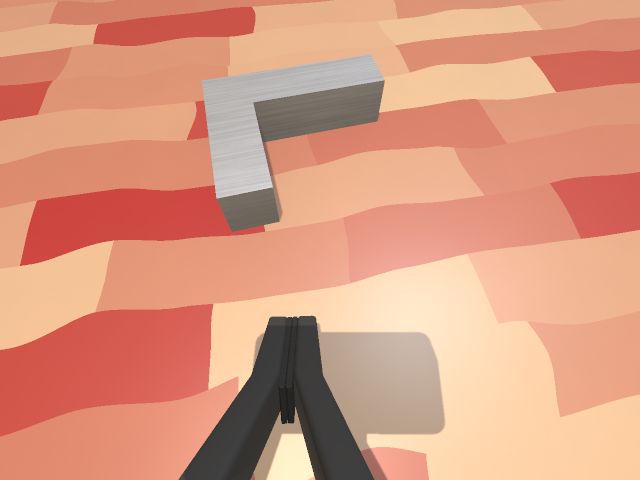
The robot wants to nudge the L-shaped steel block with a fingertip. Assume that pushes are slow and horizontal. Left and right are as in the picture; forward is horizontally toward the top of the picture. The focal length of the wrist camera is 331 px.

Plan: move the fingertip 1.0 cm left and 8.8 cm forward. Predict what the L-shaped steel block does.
It slides along with almost no turn.
